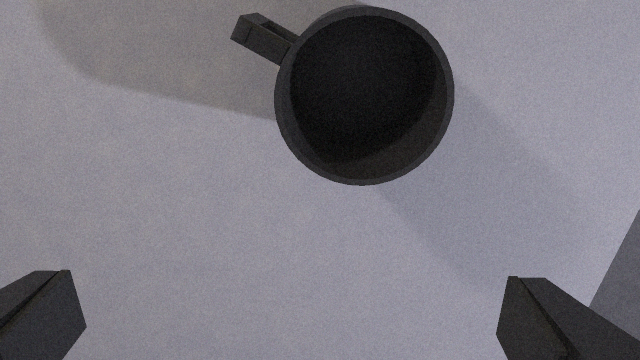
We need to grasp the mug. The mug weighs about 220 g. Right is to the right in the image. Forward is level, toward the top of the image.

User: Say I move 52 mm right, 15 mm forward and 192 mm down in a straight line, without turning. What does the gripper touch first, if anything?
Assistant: The mug
